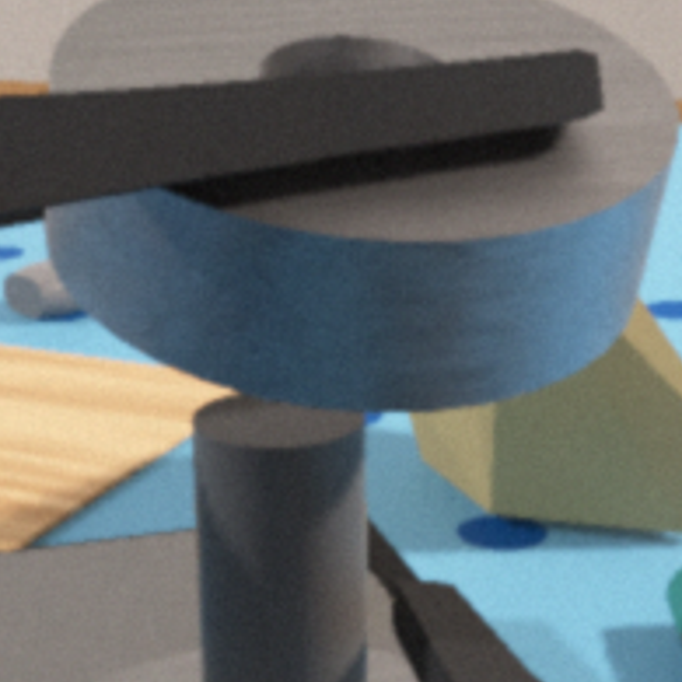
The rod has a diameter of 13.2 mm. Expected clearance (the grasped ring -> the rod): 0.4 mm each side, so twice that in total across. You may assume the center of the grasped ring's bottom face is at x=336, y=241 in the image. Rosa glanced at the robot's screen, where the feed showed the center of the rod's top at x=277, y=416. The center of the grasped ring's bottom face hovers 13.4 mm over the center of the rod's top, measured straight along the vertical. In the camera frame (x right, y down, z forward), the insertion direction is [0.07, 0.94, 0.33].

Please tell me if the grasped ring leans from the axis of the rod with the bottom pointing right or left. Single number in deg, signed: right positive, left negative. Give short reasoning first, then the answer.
Bottom at x=336, y=241
10 mm back along its center line: x=353, y=120
If it were straight, that would be at x=334, y=106
The difference has a component of 17.7 px right
At about 14.26 px/mm, that's 17.7 / 14.26 = 1.2 mm
Its tail end leans asin(1.2 / 10) = 7° that way, so its bottom points left
Answer: -7
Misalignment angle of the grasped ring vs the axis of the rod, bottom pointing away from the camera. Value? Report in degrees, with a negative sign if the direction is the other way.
16
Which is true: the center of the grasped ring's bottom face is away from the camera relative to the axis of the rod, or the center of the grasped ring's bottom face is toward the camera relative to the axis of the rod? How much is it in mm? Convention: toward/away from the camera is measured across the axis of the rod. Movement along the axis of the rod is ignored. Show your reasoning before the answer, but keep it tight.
Bottom at x=336, y=241, rod at x=277, y=416
Gap along the axis ≈ 13.4 mm
Pushed straight on, it lands at x=338, y=412
Its miss has a component of 3.6 px away from the camera
Scale that way ≈ 4.49 px/mm
Offset = 3.6 / 4.49 = 0.8 mm
Answer: Away, 0.8 mm
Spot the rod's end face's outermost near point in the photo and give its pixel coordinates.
x=277, y=447
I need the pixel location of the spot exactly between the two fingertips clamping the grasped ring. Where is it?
x=477, y=114
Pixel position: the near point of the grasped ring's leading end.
x=331, y=413
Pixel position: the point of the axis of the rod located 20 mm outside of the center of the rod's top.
x=272, y=158
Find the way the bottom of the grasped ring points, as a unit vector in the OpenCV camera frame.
[-0.02, 0.80, 0.60]
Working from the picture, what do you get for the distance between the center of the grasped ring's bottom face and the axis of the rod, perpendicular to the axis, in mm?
4.6 mm
